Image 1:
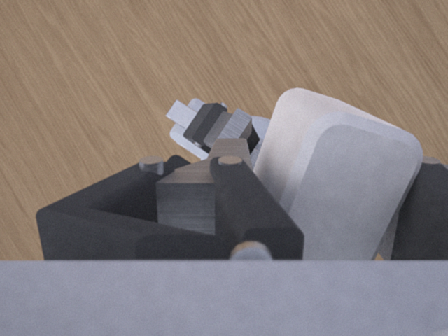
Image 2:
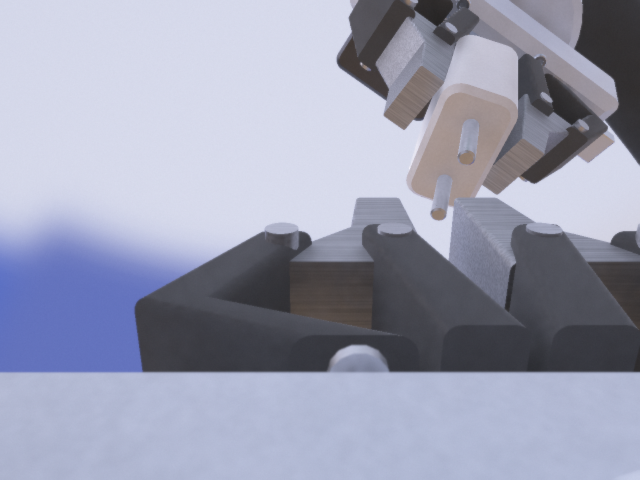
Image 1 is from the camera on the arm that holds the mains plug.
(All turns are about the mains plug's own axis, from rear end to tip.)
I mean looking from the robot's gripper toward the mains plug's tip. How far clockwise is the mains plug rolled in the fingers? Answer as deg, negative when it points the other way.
16.9
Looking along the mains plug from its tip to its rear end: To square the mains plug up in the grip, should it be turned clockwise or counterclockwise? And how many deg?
16.9° clockwise
